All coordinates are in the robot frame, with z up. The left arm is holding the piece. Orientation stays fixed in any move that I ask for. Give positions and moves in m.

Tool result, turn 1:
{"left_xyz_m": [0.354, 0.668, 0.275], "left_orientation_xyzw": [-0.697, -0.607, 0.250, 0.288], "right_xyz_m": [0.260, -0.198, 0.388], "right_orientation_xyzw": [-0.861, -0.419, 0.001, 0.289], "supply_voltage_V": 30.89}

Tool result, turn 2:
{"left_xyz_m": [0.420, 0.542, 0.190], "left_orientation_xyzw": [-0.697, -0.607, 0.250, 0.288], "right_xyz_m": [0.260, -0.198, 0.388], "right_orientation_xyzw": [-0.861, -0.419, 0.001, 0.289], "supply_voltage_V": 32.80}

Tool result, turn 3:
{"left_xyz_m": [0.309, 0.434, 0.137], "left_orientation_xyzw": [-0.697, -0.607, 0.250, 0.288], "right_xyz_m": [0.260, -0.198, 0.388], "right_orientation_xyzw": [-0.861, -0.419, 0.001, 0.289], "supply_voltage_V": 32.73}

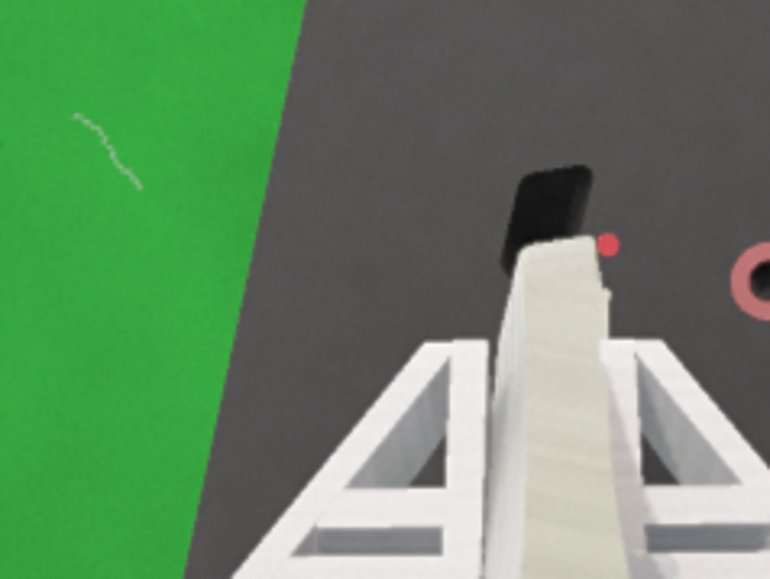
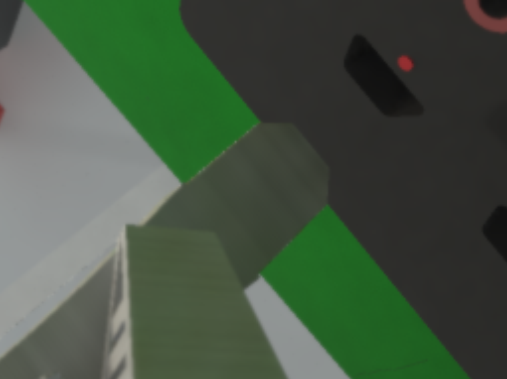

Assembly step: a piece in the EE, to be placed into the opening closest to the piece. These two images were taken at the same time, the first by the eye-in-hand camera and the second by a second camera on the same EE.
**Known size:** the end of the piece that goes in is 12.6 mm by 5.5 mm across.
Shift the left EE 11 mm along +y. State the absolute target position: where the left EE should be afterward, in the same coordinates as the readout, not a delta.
[0.309, 0.445, 0.137]
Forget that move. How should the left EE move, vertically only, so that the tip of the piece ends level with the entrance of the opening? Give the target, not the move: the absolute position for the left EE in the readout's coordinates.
[0.309, 0.434, 0.119]
